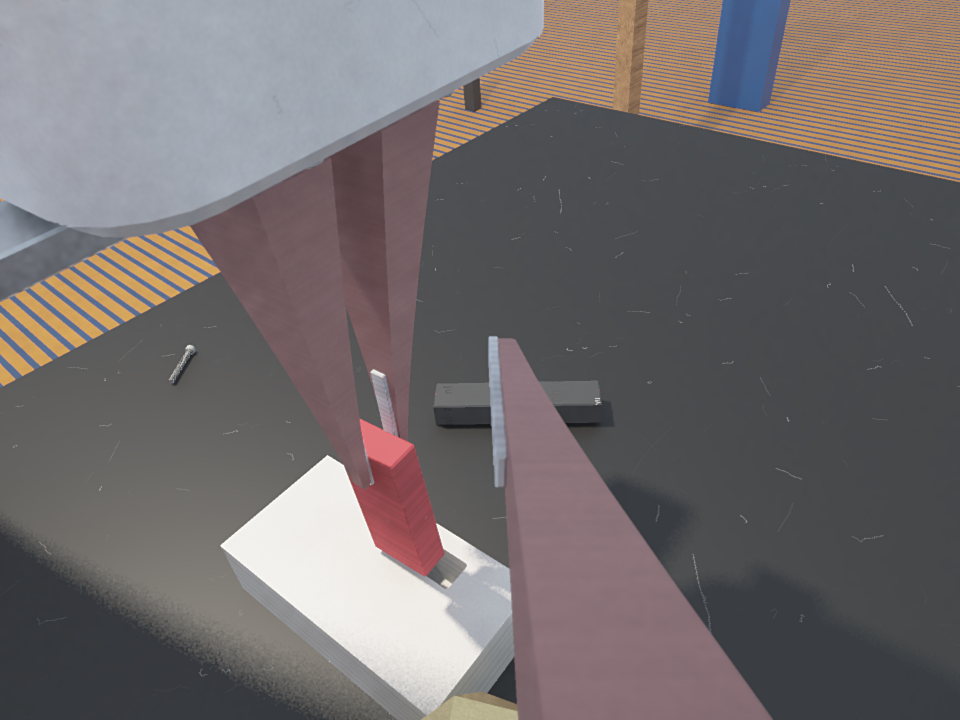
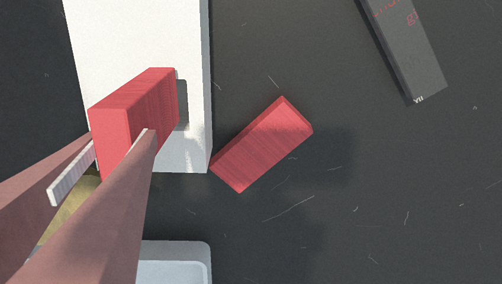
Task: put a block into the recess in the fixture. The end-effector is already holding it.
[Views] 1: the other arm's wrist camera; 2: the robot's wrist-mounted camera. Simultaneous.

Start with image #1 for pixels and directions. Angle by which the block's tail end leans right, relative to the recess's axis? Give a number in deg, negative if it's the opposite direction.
-4

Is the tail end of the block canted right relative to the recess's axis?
no

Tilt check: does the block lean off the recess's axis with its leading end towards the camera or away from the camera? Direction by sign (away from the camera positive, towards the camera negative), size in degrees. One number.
-1

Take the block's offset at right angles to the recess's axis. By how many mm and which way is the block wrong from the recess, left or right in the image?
6 mm left

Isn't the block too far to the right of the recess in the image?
No

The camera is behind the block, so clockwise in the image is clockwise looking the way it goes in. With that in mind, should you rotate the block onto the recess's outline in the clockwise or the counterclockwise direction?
Rotate it in the clockwise direction.

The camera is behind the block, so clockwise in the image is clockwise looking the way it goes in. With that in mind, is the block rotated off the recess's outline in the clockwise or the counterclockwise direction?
It's rotated off in the counterclockwise direction.

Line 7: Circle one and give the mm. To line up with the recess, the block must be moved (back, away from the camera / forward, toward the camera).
Forward, toward the camera, 3 mm

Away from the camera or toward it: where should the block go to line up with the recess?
Toward it
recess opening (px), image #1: (430,559)
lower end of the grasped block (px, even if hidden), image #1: (409,550)
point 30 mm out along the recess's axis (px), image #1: (419,501)
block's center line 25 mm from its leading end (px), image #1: (393,502)
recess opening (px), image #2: (174,105)
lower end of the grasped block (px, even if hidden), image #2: (164,94)
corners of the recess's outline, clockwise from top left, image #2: (158,78), (186,79), (189,131), (164,130)
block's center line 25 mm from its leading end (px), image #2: (144,115)
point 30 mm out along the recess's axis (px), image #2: (157,137)
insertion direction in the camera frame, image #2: [0.00, -0.45, 0.89]
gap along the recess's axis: 3 mm
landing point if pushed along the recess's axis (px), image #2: (166,92)
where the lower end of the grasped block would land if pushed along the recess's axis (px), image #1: (411,556)
